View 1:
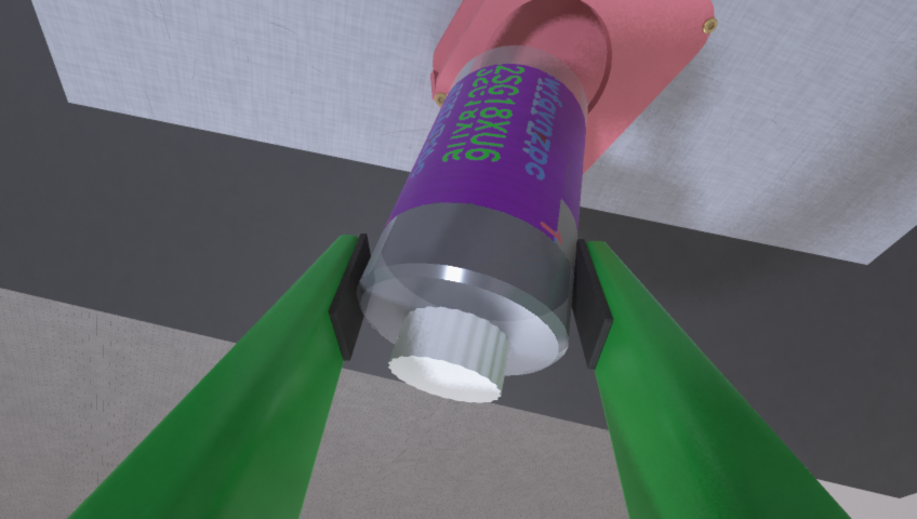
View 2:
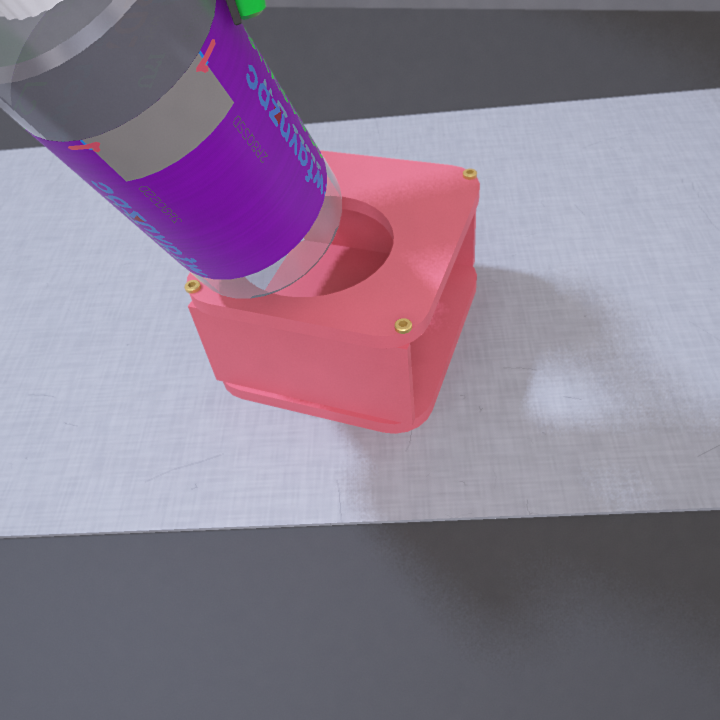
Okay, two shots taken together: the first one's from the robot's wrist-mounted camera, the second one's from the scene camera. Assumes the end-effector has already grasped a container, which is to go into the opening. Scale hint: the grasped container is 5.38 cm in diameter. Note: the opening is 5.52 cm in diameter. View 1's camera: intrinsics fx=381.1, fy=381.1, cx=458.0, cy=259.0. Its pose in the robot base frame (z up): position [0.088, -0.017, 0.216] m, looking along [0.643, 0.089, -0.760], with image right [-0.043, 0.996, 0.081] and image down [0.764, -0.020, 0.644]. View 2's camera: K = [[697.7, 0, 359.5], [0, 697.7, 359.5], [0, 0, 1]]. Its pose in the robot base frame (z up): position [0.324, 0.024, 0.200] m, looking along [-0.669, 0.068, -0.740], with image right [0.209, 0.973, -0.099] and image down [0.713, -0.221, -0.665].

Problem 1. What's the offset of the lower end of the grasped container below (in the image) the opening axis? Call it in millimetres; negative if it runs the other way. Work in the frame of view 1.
9.2
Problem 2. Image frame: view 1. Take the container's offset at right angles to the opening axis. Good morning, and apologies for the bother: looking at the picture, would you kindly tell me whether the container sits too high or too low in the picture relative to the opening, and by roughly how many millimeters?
Too low, by 9.2 mm
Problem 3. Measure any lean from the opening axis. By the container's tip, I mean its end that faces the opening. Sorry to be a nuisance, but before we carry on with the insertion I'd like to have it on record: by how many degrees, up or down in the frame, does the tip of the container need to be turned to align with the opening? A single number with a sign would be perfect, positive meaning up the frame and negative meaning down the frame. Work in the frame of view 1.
-14°
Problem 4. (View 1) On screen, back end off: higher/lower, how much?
Lower, 14°
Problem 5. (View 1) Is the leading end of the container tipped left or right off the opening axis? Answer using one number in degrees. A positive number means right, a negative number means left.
18
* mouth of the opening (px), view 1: (545, 75)
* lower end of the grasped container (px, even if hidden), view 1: (515, 114)
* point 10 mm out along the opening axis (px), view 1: (551, 82)
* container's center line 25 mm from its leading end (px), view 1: (504, 155)
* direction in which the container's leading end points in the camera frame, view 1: [0.24, -0.79, 0.57]
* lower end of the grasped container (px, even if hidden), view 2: (265, 225)
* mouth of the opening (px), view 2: (314, 242)
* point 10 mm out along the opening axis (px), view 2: (310, 219)
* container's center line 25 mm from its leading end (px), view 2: (225, 178)
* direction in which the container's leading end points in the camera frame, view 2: [0.33, 0.37, 0.87]
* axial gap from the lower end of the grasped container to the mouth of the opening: 18.5 mm
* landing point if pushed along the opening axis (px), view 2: (276, 269)
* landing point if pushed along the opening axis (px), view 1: (507, 99)
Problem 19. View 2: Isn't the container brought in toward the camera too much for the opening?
Yes
